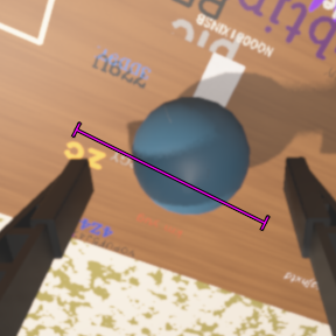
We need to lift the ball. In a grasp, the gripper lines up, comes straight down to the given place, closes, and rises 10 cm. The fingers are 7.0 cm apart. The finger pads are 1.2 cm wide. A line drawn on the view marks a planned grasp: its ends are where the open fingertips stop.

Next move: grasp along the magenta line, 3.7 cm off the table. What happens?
It slips out of the fingers as they lift.
